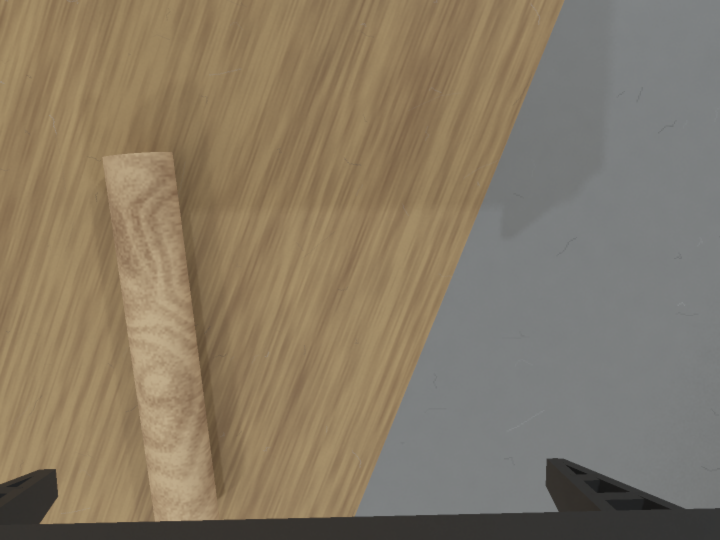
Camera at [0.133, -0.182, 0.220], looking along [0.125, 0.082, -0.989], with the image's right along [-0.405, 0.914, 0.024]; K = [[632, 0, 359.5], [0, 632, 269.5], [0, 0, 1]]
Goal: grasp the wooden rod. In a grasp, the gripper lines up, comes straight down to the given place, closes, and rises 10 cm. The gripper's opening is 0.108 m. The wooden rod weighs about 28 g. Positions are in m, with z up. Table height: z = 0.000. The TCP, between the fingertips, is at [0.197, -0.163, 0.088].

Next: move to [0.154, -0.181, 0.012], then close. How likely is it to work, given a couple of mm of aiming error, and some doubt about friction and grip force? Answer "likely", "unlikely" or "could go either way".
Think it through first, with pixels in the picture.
Open fingertips: [154, 236] and [483, 231]
Their height above the table: 0.012 m
Way in: a finger hits the wooden rod at [140, 249].
Answer: unlikely

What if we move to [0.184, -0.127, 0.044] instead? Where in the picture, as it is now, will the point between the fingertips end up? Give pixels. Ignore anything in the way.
[445, 412]

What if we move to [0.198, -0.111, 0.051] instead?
[480, 484]

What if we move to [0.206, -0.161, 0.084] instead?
[297, 507]

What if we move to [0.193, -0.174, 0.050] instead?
[284, 385]

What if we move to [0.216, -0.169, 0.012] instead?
[281, 415]

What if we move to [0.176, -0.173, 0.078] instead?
[306, 361]
